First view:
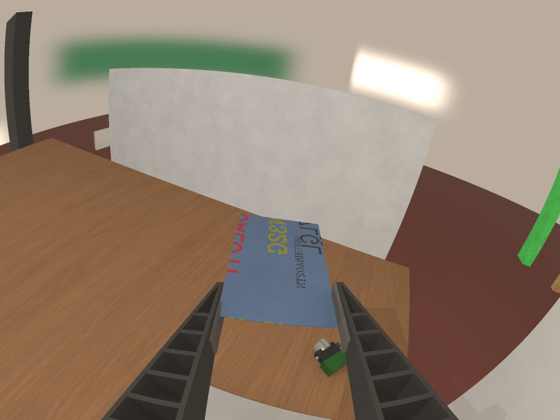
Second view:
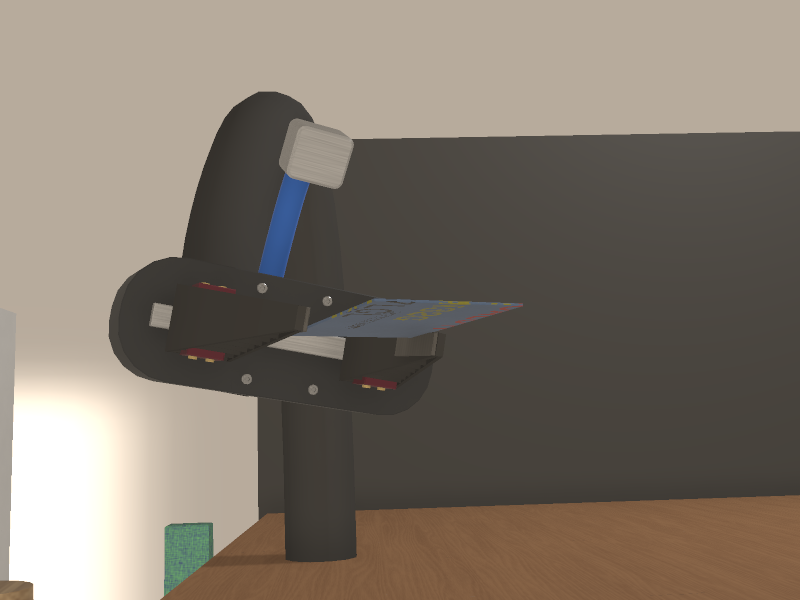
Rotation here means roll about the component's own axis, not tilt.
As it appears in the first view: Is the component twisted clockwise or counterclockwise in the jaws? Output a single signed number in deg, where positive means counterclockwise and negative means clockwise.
-9
